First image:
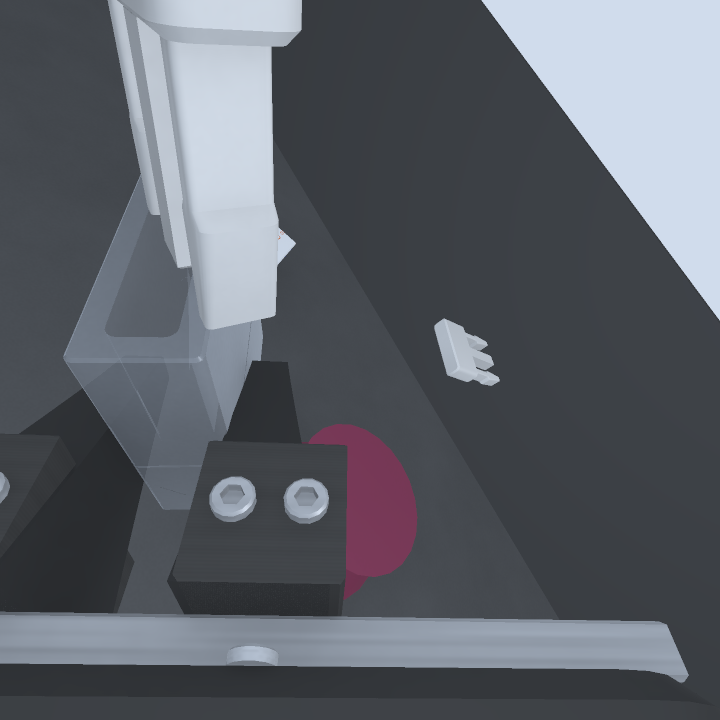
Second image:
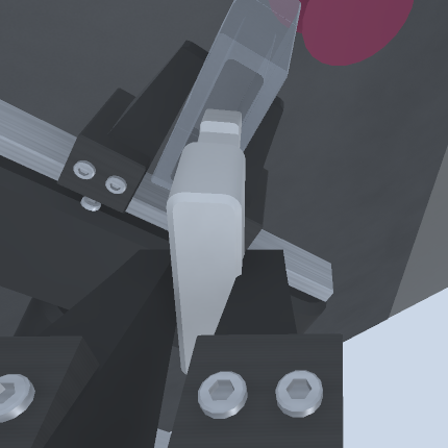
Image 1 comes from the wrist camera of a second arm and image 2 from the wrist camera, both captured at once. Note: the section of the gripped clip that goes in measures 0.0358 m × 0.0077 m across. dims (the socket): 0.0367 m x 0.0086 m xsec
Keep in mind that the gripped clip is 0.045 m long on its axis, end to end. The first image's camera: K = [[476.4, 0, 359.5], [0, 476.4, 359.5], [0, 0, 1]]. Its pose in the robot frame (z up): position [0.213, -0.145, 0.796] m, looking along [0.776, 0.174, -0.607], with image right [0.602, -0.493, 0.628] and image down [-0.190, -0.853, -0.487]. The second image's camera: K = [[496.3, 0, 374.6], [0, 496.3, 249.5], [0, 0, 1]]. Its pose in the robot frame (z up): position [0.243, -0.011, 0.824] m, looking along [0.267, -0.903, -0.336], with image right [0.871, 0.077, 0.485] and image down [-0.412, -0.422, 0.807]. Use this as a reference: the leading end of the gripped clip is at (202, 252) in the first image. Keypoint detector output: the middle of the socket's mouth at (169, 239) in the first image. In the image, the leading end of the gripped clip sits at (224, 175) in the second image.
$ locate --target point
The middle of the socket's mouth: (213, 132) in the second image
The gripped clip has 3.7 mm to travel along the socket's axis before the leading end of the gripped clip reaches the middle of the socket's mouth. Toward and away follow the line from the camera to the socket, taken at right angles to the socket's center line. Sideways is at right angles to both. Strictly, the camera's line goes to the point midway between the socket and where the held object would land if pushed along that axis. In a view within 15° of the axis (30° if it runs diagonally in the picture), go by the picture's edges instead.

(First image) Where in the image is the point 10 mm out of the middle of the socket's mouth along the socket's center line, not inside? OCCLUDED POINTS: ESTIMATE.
(150, 174)
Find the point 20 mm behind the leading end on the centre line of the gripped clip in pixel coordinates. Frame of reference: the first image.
(180, 72)
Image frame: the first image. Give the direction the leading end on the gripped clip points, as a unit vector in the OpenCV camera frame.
[-0.10, 0.76, 0.65]
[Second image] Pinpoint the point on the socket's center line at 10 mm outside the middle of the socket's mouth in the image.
(204, 156)
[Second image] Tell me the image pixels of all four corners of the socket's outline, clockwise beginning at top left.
(228, 56), (266, 78), (202, 193), (168, 178)
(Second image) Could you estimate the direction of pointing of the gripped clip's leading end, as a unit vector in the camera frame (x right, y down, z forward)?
[-0.18, -0.58, 0.79]
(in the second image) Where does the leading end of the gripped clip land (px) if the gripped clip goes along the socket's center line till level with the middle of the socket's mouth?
(227, 166)
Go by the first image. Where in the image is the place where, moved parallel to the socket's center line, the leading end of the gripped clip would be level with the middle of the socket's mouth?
(208, 274)
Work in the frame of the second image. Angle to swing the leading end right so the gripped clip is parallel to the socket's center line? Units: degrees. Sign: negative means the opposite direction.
3.7
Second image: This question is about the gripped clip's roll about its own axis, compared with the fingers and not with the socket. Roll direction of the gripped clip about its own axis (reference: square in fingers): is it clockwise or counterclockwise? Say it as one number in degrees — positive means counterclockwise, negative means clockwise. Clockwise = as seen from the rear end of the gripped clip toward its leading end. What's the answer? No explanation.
-7.2
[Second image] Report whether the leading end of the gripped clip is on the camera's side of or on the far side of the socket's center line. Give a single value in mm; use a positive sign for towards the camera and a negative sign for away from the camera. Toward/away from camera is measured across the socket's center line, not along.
-8.0
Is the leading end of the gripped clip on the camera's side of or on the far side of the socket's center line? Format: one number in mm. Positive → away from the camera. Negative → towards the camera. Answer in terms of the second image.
8.0
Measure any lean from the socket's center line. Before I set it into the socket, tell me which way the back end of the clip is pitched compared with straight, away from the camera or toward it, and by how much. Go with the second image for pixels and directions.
Toward the camera by 10.4°
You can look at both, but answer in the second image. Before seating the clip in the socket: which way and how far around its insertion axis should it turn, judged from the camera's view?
clockwise 24.5°
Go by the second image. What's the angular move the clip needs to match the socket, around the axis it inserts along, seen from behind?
24.5 degrees clockwise
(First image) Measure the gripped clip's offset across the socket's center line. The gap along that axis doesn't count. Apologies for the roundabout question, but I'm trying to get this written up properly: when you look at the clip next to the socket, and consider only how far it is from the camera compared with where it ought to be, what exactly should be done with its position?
Move it farther from the camera
